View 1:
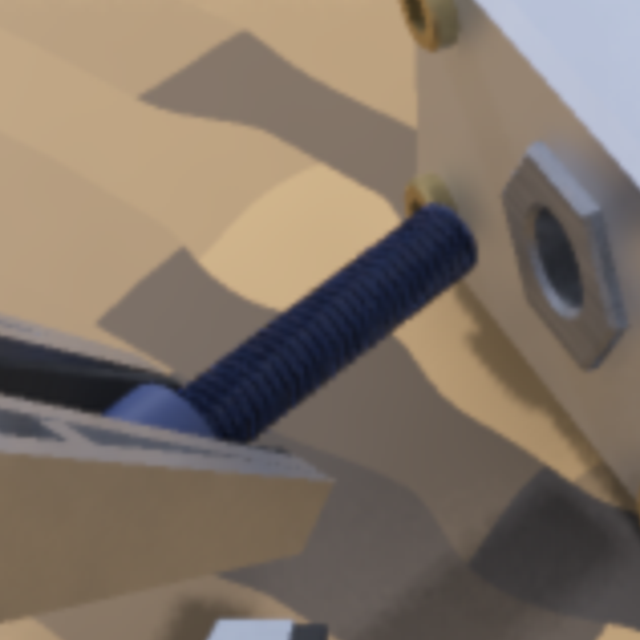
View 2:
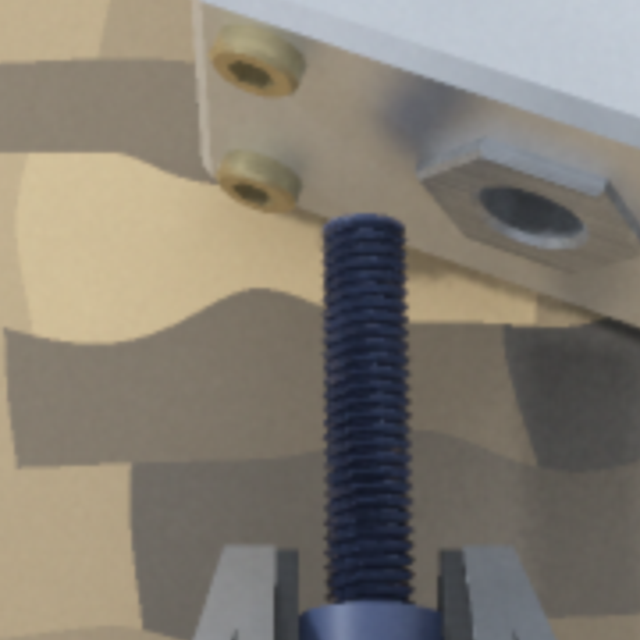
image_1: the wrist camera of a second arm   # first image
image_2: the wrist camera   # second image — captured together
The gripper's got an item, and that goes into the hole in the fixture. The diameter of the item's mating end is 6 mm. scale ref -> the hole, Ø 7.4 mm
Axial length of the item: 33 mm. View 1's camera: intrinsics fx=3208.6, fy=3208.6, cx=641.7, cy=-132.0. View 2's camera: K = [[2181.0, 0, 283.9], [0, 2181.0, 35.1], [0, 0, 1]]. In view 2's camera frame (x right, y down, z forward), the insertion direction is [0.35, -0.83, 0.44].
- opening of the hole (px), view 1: [553, 260]
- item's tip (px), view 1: [449, 236]
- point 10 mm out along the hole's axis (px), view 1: [423, 307]
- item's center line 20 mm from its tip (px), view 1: [251, 388]
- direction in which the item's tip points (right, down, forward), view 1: [0.64, -0.44, 0.63]
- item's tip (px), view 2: [363, 227]
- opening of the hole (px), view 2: [528, 218]
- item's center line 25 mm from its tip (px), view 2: [370, 590]
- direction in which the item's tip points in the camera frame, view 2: [0.00, -0.90, 0.44]
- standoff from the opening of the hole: 3 mm
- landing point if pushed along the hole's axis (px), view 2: [376, 194]
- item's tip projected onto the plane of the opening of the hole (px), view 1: [482, 225]
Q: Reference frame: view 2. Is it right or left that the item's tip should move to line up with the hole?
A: right
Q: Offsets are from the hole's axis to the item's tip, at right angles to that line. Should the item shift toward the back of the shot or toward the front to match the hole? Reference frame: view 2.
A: Toward the front
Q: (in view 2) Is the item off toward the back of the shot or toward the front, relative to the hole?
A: Toward the back
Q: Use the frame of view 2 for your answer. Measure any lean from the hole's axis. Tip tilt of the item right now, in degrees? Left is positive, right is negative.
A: +21°
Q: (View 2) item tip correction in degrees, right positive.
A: 21
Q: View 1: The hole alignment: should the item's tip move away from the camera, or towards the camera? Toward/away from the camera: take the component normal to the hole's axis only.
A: towards
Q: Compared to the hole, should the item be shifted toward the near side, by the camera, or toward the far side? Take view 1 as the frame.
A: Toward the near side, 11 mm.
